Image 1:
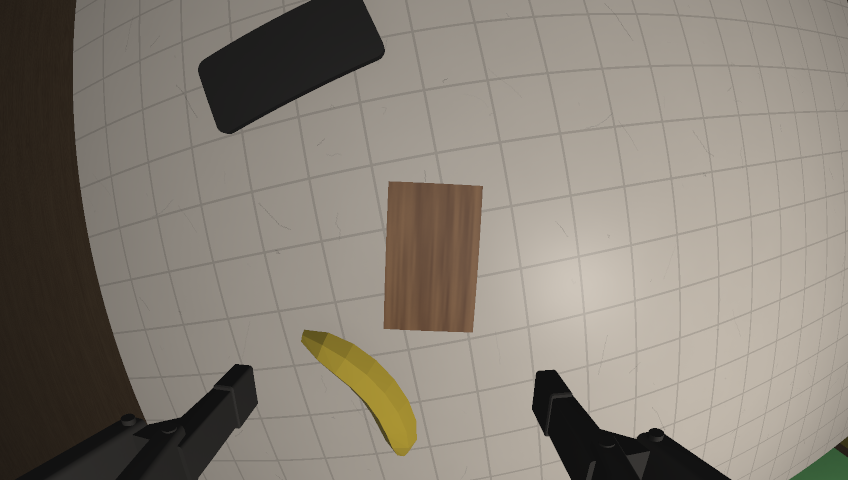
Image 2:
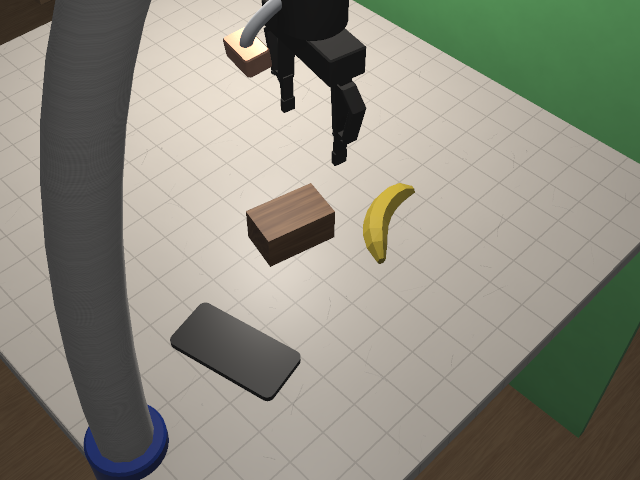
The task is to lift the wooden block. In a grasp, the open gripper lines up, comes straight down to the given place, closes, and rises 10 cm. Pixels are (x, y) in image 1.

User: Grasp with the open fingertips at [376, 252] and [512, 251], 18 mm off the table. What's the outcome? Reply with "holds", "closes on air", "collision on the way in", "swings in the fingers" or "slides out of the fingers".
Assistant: holds
